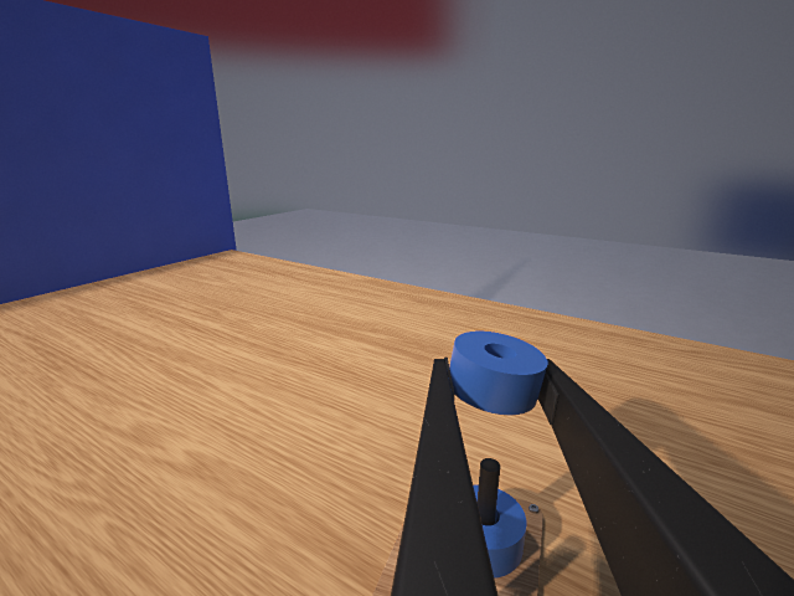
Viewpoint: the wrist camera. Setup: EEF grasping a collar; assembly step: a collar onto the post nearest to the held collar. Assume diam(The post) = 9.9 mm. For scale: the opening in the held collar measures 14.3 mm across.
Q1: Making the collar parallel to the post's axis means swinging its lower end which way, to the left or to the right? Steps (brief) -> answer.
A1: Lower end at (491, 388)
10 mm back along its center line: (495, 369)
If it were straight, that would be at (492, 369)
The difference has a component of 2.9 px to the right
At about 2.28 px/mm, that's 2.9 / 2.28 = 1.3 mm
Its back end leans asin(1.3 / 10) = 7° that way, so its lower end points to the left
Final answer: Right
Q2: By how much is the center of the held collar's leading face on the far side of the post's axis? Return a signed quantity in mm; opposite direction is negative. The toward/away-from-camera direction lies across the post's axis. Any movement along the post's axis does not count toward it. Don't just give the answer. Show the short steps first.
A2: Lower end at (491, 388), post at (490, 464)
Gap along the axis ≈ 44.0 mm
Pushed straight on, it lands at (484, 465)
Its miss has a component of 1.8 px nearer to the camera
Scale that way ≈ 1.39 px/mm
Offset = 1.8 / 1.39 = 1.3 mm
Final answer: -1.3
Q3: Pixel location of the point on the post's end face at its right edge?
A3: (500, 466)
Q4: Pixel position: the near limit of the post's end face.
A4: (489, 471)
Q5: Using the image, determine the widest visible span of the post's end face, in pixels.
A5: 21 px
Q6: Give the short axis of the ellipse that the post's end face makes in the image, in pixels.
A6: 13 px
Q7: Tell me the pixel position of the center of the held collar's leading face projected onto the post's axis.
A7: (497, 388)
